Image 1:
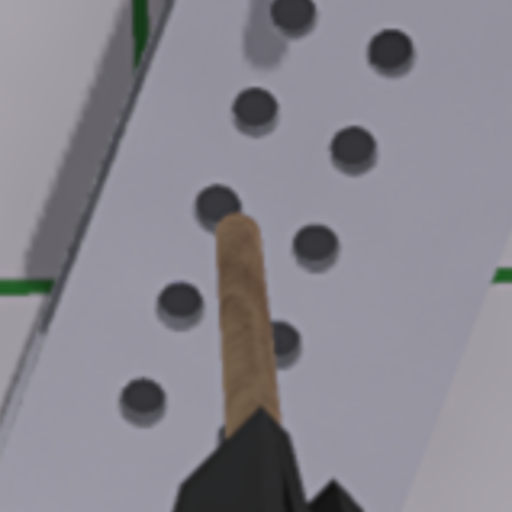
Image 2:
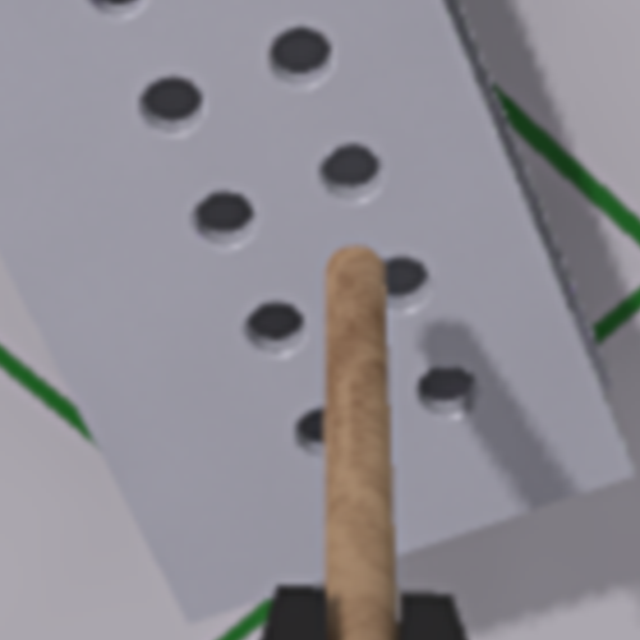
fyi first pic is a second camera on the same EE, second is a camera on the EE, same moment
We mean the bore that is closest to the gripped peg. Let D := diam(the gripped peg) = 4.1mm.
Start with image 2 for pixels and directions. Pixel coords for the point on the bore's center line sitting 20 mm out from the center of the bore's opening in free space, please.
(364, 312)
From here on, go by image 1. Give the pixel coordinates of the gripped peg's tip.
(238, 235)
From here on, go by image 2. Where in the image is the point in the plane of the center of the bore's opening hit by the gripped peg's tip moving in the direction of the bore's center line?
(349, 203)
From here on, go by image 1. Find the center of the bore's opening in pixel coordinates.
(218, 208)
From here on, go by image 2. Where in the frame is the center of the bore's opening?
(352, 174)
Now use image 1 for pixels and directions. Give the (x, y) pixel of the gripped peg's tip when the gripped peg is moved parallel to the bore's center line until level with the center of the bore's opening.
(236, 191)
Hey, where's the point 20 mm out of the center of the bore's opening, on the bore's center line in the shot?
(218, 304)
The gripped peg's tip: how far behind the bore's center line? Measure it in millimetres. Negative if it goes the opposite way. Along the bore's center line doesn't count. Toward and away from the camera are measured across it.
-1.6
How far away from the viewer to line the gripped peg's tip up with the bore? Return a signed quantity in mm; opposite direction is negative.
+1.6
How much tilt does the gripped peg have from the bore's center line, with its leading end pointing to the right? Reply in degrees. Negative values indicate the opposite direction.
-1
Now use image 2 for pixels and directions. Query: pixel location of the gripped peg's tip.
(355, 271)
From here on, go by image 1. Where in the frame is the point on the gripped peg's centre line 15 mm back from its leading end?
(244, 317)
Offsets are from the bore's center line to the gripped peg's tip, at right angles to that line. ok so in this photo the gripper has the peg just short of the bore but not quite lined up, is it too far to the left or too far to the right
too far to the right
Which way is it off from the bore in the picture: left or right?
Right
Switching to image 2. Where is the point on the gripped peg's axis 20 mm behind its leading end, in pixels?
(357, 426)
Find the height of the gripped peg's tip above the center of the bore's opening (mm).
10.1
